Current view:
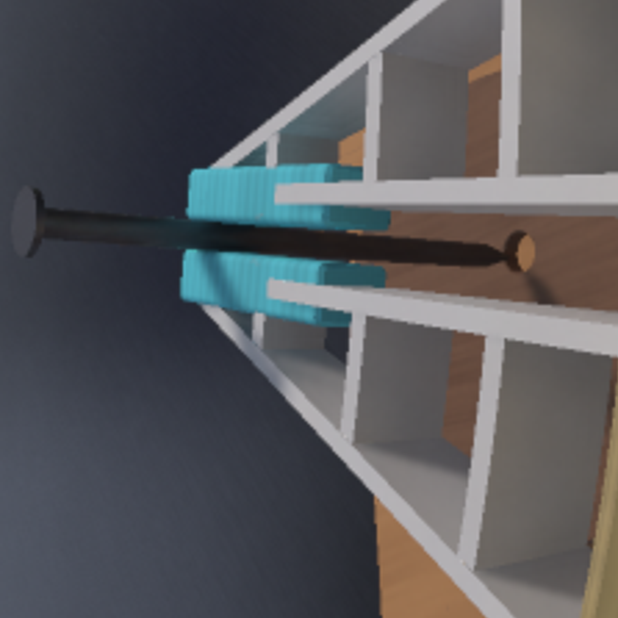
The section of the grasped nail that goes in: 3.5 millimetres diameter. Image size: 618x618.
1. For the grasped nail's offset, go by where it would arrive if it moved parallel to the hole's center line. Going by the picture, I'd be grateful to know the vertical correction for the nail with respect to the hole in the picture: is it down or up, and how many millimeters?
Up, 0.8 mm
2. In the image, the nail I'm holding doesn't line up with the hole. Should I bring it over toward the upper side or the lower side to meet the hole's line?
upper
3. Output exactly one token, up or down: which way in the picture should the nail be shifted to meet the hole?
up
